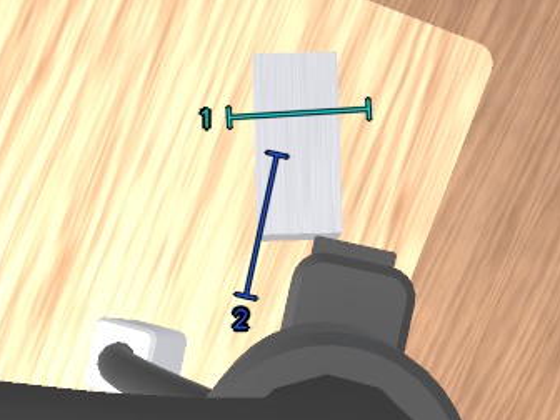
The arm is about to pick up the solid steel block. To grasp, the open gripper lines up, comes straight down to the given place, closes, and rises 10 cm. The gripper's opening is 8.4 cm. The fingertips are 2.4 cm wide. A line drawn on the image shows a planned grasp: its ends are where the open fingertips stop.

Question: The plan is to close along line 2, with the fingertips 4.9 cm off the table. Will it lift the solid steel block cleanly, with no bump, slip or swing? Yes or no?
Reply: No
